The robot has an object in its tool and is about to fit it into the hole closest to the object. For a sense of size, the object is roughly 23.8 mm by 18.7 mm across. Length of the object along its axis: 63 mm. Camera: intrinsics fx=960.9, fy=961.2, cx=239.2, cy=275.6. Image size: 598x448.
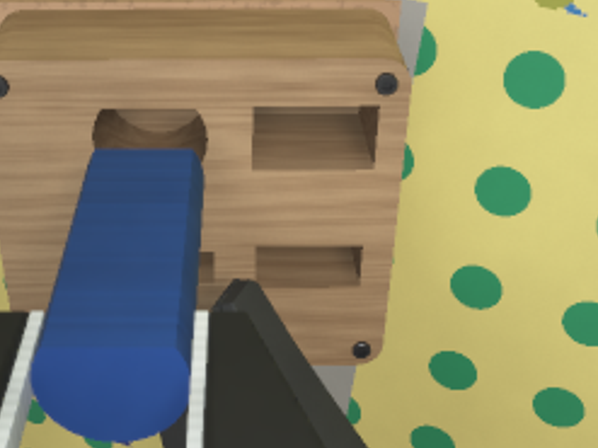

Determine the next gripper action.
It's lined up and straight, so guide it straight in.
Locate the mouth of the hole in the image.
(150, 140)
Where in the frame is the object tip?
(145, 179)
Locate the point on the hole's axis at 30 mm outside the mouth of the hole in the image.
(140, 211)
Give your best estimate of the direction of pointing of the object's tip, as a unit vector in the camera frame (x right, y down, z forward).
[0.00, -0.56, 0.83]
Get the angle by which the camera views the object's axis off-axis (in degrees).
29
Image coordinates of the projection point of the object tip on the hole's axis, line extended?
(144, 181)
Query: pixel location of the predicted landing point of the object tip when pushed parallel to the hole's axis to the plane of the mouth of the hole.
(151, 138)
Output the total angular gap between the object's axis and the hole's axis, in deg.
1
